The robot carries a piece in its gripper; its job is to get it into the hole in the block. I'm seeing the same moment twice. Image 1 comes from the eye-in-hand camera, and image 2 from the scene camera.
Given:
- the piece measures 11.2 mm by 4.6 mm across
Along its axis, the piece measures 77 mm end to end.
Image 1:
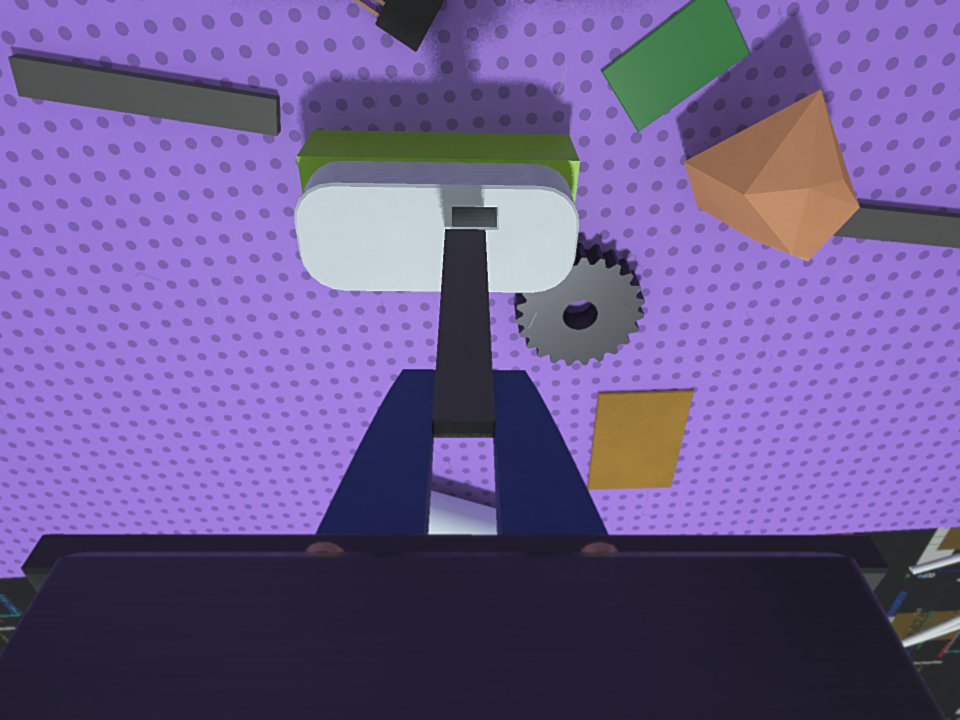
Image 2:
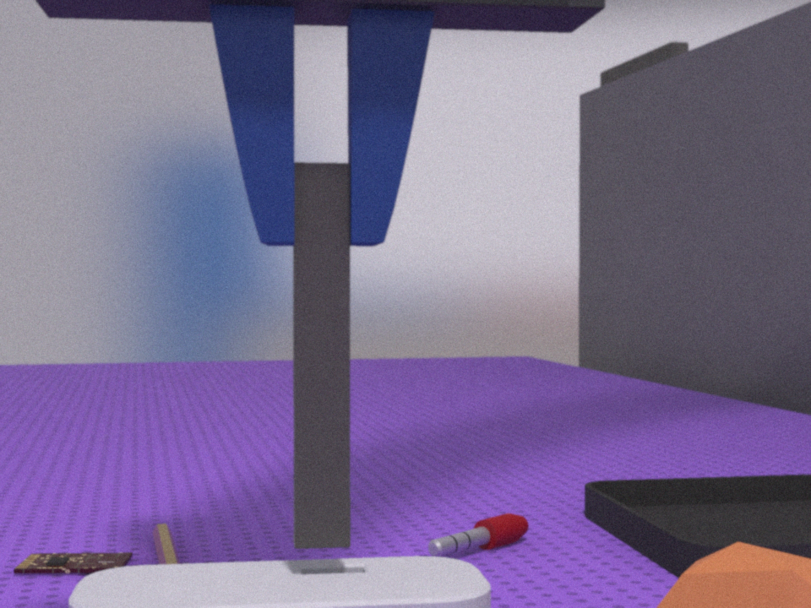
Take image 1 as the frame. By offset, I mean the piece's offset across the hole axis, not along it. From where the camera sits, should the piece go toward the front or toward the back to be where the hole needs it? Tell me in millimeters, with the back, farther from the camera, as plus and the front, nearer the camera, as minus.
-3 mm
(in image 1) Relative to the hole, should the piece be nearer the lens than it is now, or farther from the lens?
Nearer
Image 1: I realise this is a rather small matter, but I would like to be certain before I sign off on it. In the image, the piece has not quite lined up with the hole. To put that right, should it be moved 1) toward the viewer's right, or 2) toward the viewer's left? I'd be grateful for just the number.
1
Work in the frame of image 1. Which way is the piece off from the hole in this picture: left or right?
left
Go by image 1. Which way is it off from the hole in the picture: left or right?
Left
